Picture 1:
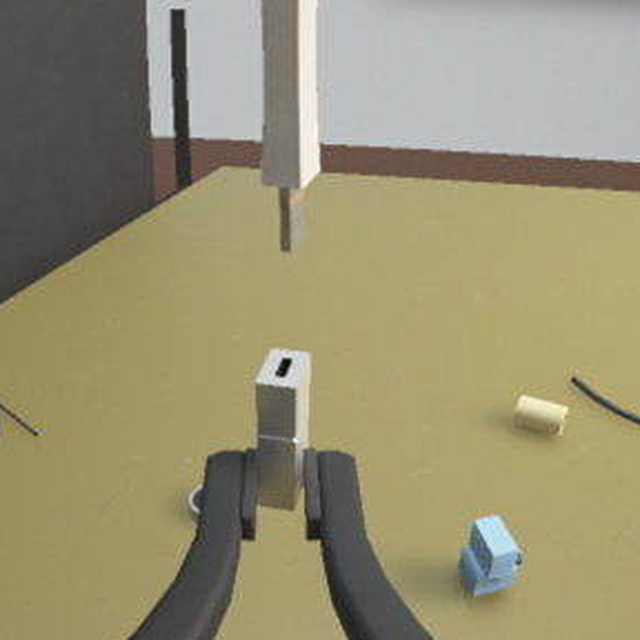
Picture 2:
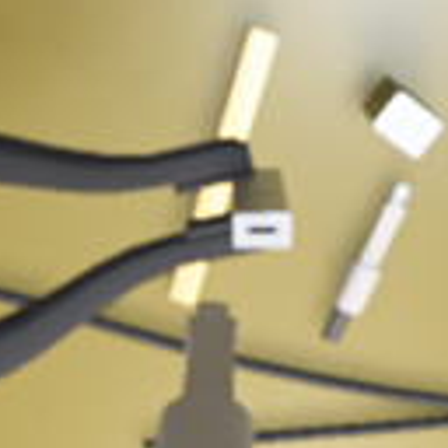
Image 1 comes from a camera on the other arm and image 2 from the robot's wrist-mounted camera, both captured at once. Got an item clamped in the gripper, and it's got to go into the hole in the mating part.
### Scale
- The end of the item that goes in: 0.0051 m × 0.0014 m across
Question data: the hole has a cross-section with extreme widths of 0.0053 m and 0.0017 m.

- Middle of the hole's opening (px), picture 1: (284, 367)
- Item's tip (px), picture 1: (291, 244)
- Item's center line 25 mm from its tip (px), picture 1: (289, 20)
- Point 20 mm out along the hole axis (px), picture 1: (285, 234)
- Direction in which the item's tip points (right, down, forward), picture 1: [0.01, 0.96, 0.28]
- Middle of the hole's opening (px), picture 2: (262, 230)
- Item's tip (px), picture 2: (213, 305)
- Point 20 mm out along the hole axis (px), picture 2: (269, 282)
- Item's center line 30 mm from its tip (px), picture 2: (206, 414)
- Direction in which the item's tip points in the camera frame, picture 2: [0.04, -0.26, 0.96]
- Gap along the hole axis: 22.0 mm
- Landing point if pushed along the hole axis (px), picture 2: (212, 245)
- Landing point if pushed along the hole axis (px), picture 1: (289, 403)
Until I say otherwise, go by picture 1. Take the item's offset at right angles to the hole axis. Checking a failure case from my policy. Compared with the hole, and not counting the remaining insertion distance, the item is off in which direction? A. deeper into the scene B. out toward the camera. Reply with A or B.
B
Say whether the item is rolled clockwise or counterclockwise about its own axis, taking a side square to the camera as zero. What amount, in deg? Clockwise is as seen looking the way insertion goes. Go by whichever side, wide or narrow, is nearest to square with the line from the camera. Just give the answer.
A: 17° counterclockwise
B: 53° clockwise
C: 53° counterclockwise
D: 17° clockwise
D
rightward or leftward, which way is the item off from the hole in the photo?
rightward
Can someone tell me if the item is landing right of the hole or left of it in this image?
It's landing right of it.
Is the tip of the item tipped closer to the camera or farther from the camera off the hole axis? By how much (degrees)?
Farther, 2°
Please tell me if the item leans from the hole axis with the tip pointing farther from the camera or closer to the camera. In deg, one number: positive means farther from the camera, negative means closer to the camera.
2
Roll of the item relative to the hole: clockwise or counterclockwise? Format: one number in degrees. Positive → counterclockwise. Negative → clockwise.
-5
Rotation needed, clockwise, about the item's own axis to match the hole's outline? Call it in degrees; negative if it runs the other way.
-5
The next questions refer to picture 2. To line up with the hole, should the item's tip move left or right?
Right
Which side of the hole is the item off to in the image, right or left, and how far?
Left, 8.6 mm
